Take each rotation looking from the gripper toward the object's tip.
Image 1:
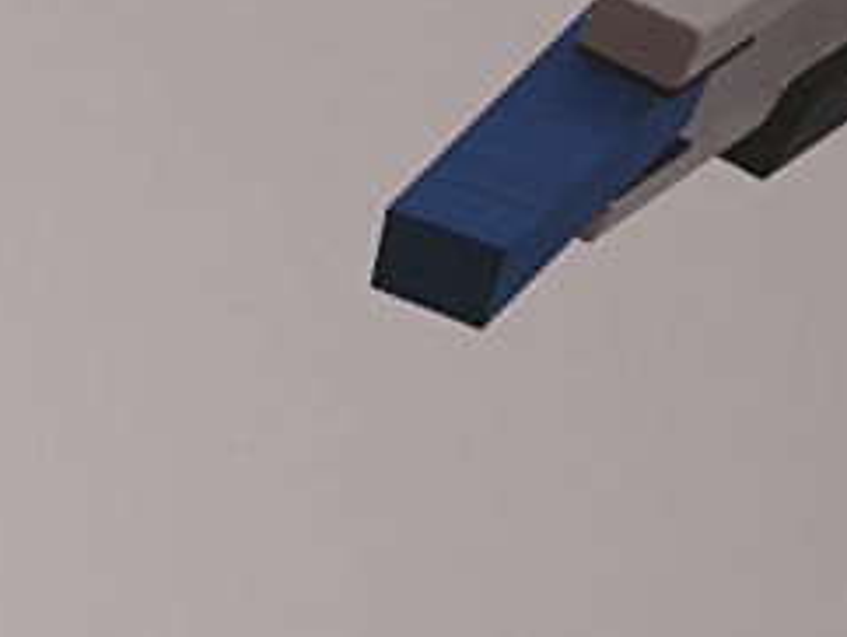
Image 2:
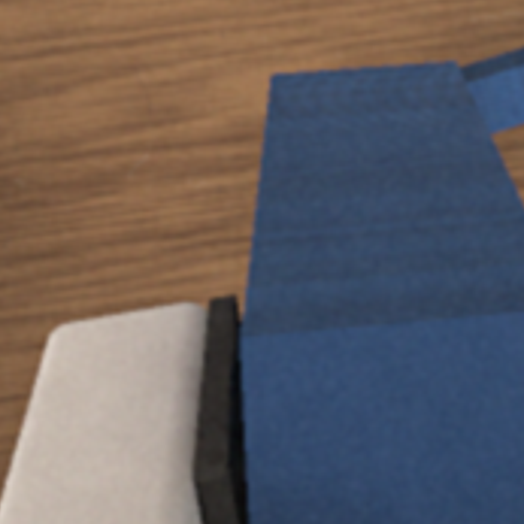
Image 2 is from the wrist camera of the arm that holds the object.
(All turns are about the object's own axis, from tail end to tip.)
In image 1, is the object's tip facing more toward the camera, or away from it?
toward
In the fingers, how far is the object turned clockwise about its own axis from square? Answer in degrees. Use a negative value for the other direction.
5
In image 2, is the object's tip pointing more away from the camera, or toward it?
away
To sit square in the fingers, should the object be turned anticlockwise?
yes
